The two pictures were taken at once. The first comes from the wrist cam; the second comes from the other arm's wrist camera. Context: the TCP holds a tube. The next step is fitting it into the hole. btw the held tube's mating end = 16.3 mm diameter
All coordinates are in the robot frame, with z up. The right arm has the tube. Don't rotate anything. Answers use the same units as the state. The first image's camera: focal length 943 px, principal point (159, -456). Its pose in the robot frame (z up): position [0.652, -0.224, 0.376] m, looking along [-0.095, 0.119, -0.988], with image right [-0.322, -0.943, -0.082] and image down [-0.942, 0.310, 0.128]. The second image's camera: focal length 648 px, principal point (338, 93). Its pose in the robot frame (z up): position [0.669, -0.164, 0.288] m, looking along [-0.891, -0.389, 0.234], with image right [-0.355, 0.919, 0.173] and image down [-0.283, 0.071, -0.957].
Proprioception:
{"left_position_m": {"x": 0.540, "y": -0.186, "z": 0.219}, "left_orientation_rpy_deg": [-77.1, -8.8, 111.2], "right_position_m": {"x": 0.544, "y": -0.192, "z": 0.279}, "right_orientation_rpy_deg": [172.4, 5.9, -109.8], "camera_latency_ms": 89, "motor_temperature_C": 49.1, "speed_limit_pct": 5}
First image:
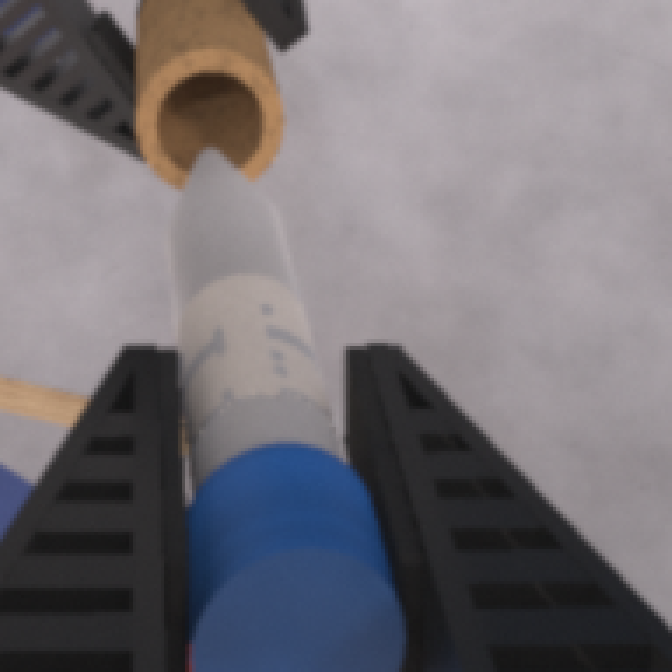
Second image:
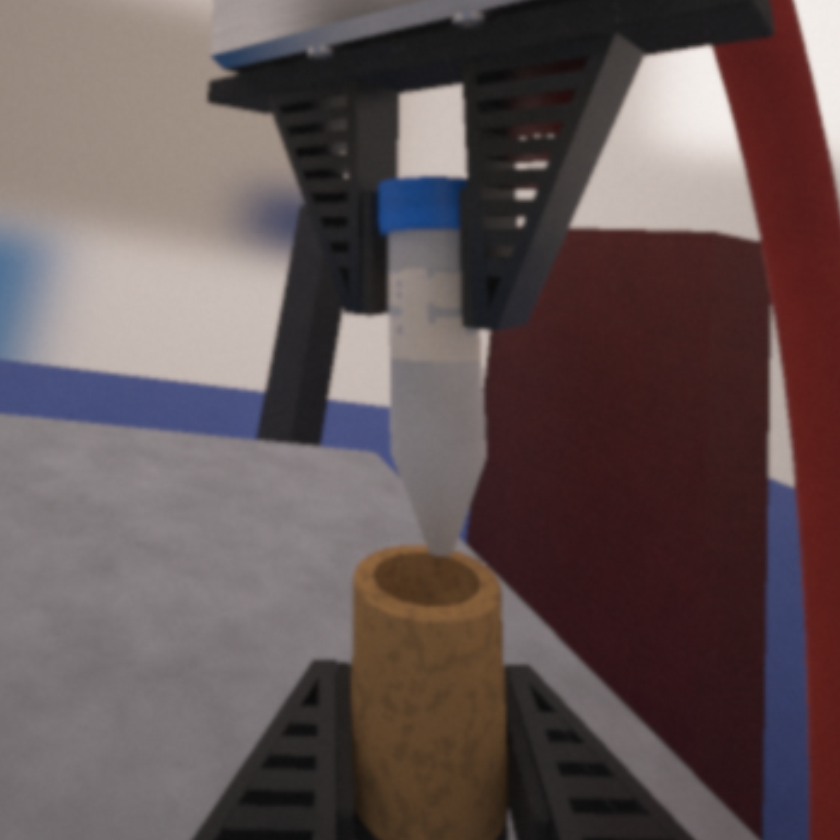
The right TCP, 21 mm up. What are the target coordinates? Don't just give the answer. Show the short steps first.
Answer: Now at {"x": 0.544, "y": -0.192, "z": 0.279}
Move by {"x": 0.000, "y": 0.000, "z": 0.021}
x: 0.544 + 0.000 = 0.544
y: -0.192 + 0.000 = -0.192
z: 0.279 + 0.021 = 0.300
Answer: {"x": 0.544, "y": -0.192, "z": 0.300}

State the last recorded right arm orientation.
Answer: [172.4, 5.9, -109.8]
